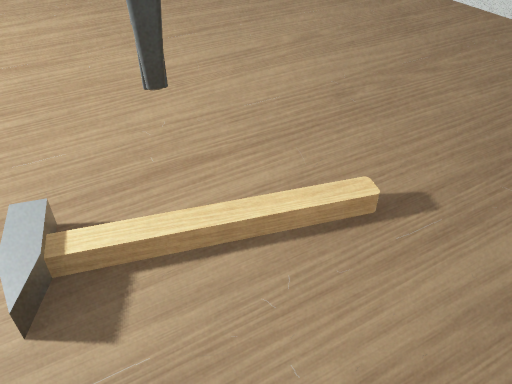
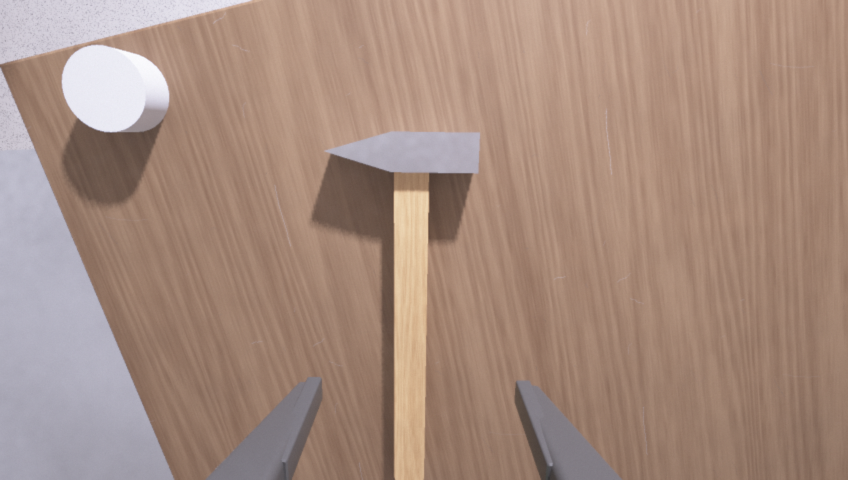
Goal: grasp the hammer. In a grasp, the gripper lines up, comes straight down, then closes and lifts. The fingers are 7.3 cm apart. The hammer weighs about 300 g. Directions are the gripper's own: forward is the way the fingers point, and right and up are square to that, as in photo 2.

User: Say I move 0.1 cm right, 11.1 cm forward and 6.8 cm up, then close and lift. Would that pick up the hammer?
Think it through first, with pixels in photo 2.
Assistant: Open fingertips: [362, 178] and [486, 181]
Their height above the table: 1.0 cm
Way in: clear.
The fingers overlap it by 0.6 cm from their tips.
Width at the pads: 1.9 cm
Once gripped, the pads press on it head-on.
Weight: about 300 g
Center of mass: [416, 179], 0.1 cm horizontally from the middle of where it's gripped
The pads can hold that.
Answer: Yes.

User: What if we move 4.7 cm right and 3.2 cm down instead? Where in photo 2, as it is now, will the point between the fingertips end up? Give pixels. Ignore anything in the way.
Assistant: [536, 462]

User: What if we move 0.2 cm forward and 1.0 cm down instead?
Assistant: [418, 409]

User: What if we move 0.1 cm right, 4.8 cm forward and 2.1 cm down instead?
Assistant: [420, 372]

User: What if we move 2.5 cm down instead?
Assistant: [417, 446]

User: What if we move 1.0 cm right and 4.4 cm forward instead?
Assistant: [440, 337]

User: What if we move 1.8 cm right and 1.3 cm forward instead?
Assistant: [463, 371]

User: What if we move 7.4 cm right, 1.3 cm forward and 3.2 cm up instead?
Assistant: [608, 300]

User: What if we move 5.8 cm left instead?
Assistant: [264, 387]
